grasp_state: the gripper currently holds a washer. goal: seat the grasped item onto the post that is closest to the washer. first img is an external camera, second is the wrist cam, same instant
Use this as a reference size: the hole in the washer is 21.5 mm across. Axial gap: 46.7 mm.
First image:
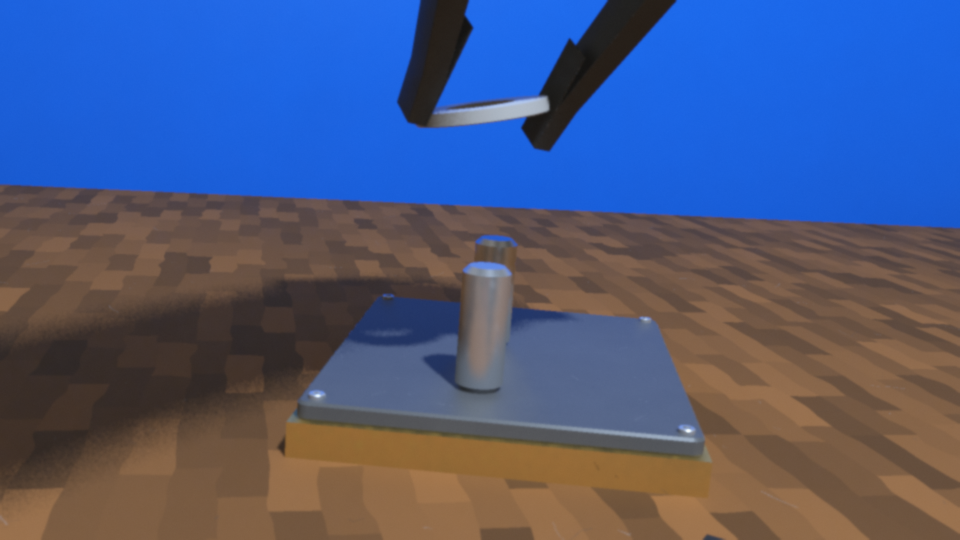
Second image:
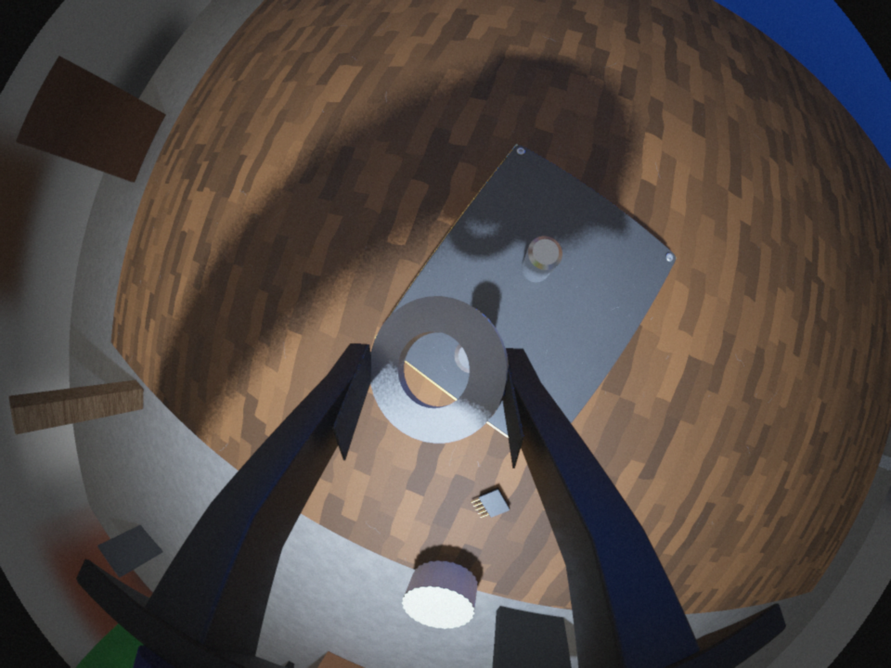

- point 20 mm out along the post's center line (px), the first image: [492, 203]
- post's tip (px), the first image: [487, 265]

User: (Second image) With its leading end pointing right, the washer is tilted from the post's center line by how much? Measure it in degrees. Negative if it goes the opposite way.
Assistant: 10

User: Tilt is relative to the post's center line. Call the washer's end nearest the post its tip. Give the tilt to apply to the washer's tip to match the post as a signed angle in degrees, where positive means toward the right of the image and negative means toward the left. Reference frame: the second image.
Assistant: -10°
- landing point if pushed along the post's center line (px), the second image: [457, 356]
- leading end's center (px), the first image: [482, 118]
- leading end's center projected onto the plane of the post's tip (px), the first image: [471, 266]
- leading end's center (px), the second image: [437, 369]

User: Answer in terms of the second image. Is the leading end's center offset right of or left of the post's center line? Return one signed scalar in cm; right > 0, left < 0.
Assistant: -0.62

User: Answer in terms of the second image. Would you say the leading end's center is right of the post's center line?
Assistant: no
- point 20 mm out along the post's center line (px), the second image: [467, 360]
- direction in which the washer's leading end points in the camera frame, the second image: [0.33, 0.08, 0.94]
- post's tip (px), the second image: [471, 356]

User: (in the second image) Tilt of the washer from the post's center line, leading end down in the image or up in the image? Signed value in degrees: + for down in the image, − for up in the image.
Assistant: 5

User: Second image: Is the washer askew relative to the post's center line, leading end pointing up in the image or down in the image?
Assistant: down

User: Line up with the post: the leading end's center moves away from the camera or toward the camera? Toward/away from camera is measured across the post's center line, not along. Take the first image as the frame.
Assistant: away

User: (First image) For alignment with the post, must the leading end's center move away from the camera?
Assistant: yes
